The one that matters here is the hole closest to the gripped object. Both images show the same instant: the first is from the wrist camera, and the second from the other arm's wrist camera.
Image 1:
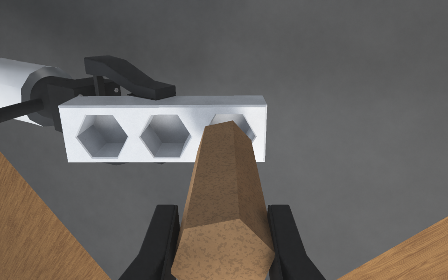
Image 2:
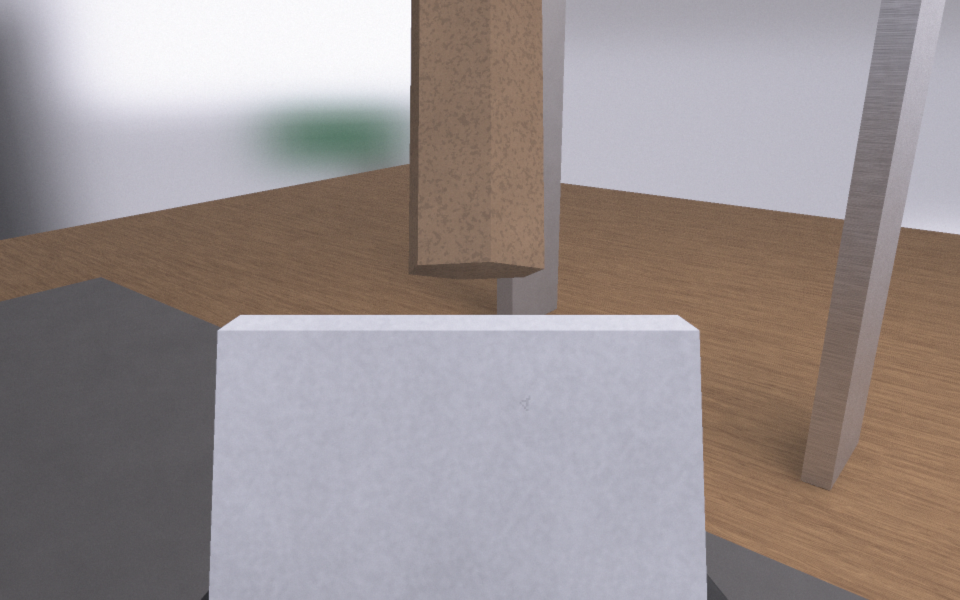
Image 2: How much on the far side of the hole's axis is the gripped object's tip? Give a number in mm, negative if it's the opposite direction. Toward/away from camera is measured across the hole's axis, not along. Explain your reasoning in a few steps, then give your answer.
Image 2: tip at (474, 271), hole at (473, 345)
Image 1: tip at (224, 145), hole at (229, 136)
Let g be the gap along the axis, d the offset away from image 2's camera, and s the offset to the right in image 2
s ≈ 0.2 mm
In image 2 it looks 21.2 mm out along the axis: 1.0 g - 0.02 d = 21.2
In image 1 it looks -4.2 mm across the axis (right is positive): 1.0 d - 0.03 s = -4.2
Solving: g = 21.1 mm, d = -4.2 mm
=> -4.2
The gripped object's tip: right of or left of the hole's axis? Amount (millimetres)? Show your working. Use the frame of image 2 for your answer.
Tip at (474, 271), hole at (473, 345)
Gap along the axis ≈ 21.1 mm
Pushed straight in, it lands at (474, 344)
Its miss has a component of 0.6 px right
Scale that way ≈ 3.47 px/mm
Offset = 0.6 / 3.47 = 0.2 mm
=> Right, 0.2 mm
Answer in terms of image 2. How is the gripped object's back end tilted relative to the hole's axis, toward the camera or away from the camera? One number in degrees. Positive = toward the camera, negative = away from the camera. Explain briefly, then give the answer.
Tip at (474, 271)
50 mm back along its center line: (474, 103)
If it were straight, that would be at (474, 103)
The difference has a component of 0.0 px away from the camera
At about 1.24 px/mm, that's 0.0 / 1.24 = 0.0 mm
Its back end leans asin(0.0 / 50) = 0° that way
=> 0
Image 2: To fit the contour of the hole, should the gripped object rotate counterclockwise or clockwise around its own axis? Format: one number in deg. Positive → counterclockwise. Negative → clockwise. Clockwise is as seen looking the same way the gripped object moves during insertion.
-12
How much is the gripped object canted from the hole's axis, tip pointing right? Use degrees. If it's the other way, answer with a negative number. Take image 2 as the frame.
0
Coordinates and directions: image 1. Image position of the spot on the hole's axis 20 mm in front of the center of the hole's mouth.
(229, 145)
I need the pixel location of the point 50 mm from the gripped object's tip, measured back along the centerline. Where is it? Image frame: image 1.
(223, 174)
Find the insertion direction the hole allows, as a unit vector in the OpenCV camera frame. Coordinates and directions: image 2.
[0.00, 1.00, -0.09]
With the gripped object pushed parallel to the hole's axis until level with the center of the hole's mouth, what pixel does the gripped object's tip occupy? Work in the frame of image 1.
(224, 136)
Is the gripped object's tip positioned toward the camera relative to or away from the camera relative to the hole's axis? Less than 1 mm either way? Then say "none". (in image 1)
none
